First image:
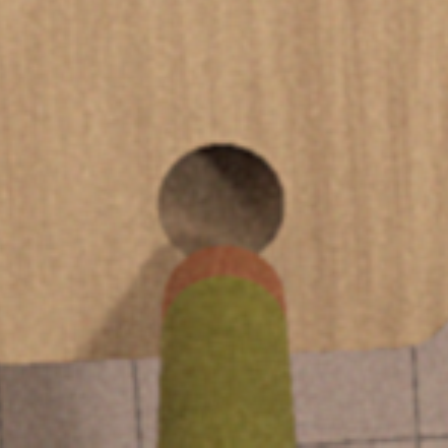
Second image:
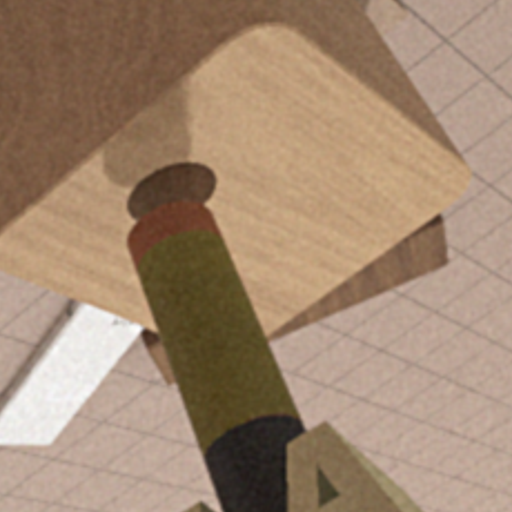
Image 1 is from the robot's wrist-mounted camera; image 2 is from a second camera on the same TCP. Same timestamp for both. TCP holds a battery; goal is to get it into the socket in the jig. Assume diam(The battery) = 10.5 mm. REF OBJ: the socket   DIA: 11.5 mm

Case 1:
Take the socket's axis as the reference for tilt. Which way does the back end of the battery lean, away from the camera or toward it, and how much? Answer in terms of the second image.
Toward the camera, 2.4 degrees.
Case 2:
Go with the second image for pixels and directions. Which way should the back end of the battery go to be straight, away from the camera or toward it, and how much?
Away from the camera, 2.4 degrees.
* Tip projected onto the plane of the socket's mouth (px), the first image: [223, 252]
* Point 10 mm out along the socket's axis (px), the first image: [222, 266]
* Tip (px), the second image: [169, 229]
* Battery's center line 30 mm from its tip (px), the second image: [262, 463]
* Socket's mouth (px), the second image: [172, 194]
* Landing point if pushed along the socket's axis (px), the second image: [149, 181]
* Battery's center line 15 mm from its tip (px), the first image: [226, 421]
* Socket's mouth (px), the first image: [221, 204]
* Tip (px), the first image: [223, 299]
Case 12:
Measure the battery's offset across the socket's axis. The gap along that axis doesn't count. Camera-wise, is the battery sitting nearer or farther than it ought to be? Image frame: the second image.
nearer
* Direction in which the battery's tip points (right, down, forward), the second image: [-0.26, -0.69, 0.68]
